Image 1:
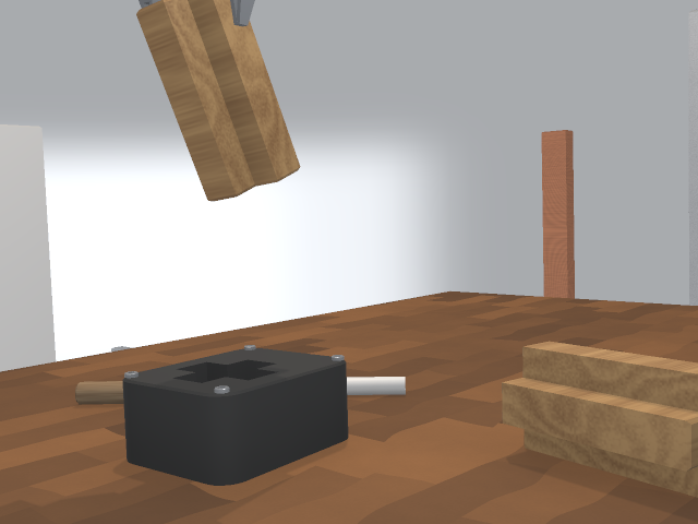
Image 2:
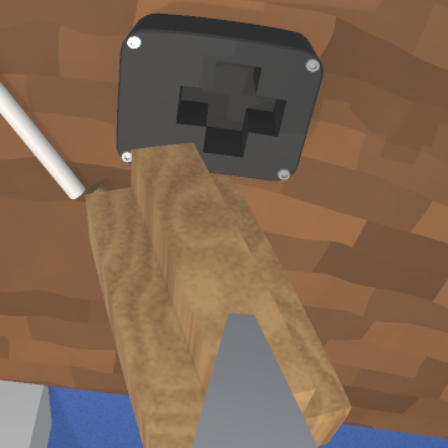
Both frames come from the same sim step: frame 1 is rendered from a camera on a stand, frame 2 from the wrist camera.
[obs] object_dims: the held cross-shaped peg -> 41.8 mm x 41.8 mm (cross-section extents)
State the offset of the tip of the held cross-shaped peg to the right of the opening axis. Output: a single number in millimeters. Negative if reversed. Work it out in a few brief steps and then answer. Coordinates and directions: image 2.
Tip at (158, 203), opening at (230, 111)
Gap along the axis ≈ 77.4 mm
Pushed straight in, it lands at (178, 106)
Its miss has a component of 53.0 px left
Scale that way ≈ 2.47 px/mm
Offset = 53.0 / 2.47 = 21.5 mm
=> -21.5
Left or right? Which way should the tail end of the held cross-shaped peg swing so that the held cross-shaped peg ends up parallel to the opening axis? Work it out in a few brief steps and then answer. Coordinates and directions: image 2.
Tip at (158, 203)
50 mm back along its center line: (210, 336)
If it were straight, that would be at (137, 325)
The difference has a component of 72.8 px right
At about 4.42 px/mm, that's 72.8 / 4.42 = 16.5 mm
Its tail end leans asin(16.5 / 50) = 19° that way, so its tip points left
=> left
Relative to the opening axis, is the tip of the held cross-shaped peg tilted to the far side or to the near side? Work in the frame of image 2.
near side
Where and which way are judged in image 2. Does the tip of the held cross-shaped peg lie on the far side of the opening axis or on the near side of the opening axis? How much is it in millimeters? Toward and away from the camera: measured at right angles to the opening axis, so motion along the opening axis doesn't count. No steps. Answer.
near side, 0.2 mm
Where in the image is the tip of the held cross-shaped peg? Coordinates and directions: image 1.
(253, 183)
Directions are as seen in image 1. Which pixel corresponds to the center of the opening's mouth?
(226, 370)
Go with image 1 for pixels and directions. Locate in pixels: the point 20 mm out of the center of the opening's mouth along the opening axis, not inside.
(224, 322)
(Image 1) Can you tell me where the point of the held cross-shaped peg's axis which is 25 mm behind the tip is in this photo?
(233, 127)
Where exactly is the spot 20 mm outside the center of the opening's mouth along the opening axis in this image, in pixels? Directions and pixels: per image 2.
(231, 130)
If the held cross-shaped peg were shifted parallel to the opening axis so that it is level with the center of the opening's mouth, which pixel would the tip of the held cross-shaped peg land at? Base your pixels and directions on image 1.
(260, 361)
